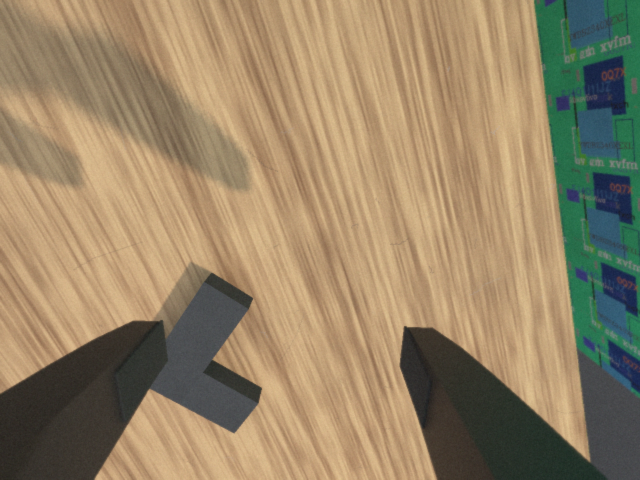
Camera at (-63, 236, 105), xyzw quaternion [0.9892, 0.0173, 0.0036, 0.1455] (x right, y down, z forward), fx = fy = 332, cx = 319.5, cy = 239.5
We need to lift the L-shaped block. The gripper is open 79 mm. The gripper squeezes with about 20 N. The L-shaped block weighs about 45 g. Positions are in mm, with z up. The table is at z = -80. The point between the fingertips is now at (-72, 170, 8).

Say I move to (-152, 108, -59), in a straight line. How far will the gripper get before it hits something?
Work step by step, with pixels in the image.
Path of the gripper's tip: (284, 343) to (158, 365)
Height above the table: 88 mm to 21 mm
Nothing is in the way.
Answer: All the way

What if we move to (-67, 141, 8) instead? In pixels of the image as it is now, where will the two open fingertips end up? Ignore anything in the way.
(188, 413) and (407, 417)
